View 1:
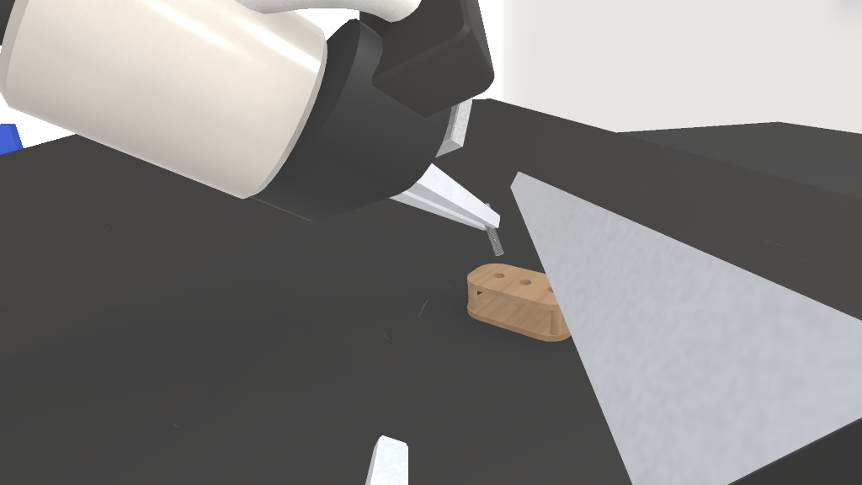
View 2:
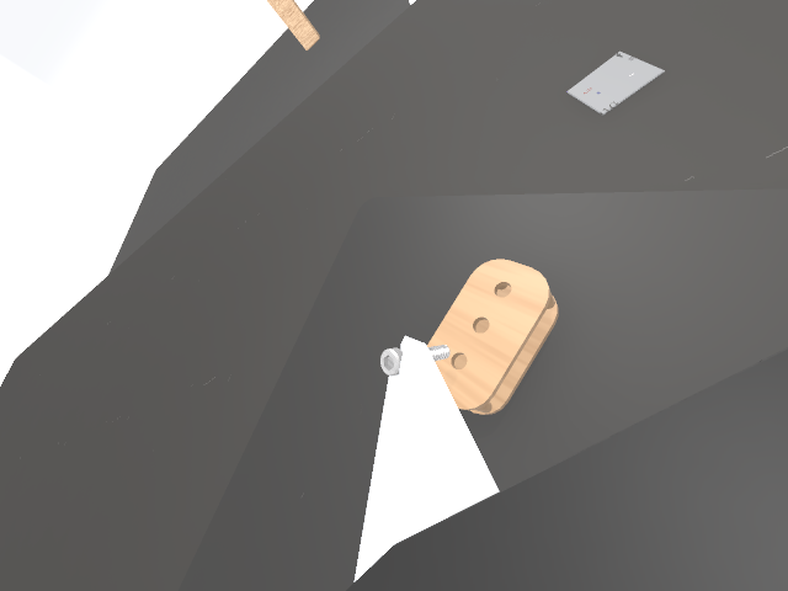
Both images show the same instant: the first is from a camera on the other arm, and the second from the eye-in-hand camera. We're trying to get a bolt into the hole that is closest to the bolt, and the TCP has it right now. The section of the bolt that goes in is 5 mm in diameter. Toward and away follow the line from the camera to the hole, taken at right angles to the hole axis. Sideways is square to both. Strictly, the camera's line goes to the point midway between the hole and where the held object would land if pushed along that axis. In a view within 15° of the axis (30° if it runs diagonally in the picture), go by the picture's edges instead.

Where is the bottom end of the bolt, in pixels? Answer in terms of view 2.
(444,351)
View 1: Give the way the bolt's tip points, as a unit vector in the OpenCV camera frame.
[0.36, 0.92, 0.15]
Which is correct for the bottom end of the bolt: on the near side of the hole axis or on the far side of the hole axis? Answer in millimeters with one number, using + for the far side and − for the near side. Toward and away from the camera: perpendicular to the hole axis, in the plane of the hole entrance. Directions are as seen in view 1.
0
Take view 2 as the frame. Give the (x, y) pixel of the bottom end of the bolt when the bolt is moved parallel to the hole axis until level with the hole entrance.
(458,359)
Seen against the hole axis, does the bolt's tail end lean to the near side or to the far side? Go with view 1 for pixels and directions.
Far side
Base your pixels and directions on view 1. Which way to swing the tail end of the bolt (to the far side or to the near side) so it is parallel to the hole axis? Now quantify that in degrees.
Near side, 8.6°
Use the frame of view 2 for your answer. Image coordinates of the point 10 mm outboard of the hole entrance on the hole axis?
(447,354)
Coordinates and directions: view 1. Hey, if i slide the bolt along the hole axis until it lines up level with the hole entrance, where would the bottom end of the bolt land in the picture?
(499,275)
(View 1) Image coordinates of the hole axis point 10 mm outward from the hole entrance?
(498,258)
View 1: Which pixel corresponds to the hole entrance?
(498,275)
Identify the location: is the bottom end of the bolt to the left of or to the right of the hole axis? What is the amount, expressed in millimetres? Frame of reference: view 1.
0 mm
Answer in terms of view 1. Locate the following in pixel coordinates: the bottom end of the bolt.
(499,254)
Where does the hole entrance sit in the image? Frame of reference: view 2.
(458,361)
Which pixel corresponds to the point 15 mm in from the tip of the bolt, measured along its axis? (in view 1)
(490,228)
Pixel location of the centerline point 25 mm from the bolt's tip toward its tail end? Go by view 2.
(396,361)
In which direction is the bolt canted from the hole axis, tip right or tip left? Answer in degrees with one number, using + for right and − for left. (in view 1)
20.3
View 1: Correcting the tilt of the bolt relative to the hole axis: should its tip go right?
No
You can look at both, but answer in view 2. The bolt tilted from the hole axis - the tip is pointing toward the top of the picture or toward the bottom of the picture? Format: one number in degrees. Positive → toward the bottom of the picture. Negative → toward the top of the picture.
-21.9
